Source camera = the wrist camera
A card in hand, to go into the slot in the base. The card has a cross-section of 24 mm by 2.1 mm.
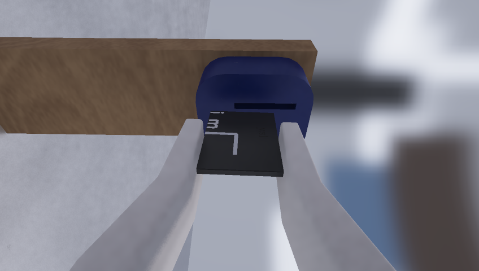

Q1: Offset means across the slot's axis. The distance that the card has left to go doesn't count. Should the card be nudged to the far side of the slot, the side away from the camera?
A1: Yes
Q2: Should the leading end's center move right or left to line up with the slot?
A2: Right
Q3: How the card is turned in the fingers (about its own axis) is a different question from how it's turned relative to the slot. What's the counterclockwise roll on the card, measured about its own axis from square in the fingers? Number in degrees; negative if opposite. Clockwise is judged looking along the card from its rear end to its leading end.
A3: 0.0
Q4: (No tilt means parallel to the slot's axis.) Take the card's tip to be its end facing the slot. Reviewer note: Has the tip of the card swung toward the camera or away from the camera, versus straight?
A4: The tip has swung 4.3° away from the camera.
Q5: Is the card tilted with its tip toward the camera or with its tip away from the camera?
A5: It's tilted 4.3° with its tip away from the camera.
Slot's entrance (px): (265, 106)
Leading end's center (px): (242, 113)
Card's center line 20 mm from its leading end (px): (240, 146)
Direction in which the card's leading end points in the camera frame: [0.03, -0.58, 0.81]
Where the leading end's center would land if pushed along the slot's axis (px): (242, 105)
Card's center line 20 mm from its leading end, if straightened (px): (241, 149)
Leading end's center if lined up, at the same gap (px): (265, 114)
